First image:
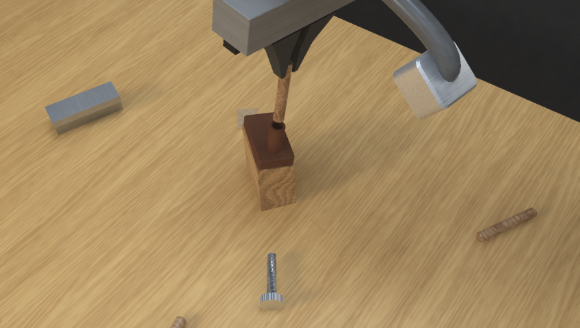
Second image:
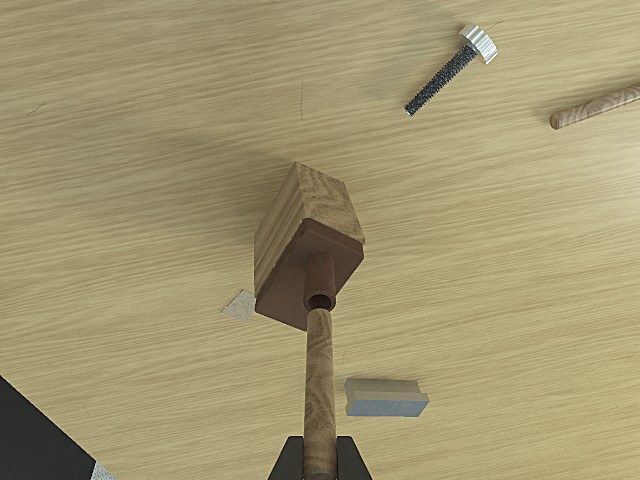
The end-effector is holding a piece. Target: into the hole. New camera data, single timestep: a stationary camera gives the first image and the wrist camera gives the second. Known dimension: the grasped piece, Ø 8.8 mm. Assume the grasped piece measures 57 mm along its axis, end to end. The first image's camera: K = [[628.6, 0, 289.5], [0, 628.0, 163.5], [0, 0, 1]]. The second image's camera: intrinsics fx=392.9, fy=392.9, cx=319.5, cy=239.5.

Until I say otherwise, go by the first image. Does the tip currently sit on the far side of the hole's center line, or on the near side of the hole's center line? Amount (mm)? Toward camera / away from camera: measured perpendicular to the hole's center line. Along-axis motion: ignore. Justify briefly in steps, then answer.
The first image: tip at (278, 119), hole at (277, 125)
The second image: tip at (319, 315), hole at (319, 303)
Let g be the gap along the axis, d the offset away from the first image's camera, and s the offset to the right in the first image
s ≈ 0.0 mm
In the first image it looks 4.8 mm out along the axis: 0.71 g + 0.71 d = 4.8
In the second image it looks 0.0 mm across the axis (right is positive): -0.77 d - 0.64 s = 0.0
Solving: g = 6.8 mm, d = 0.0 mm
Final answer: 0.0 mm
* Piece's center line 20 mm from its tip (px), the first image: (281, 100)
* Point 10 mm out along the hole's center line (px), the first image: (279, 116)
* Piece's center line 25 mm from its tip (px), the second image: (319, 371)
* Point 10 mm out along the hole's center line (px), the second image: (319, 322)
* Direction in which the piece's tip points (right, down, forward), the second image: [0.00, -0.54, 0.84]
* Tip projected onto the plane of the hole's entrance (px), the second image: (319, 303)
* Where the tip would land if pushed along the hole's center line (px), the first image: (277, 125)
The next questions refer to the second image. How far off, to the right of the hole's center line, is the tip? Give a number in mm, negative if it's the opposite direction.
0.0
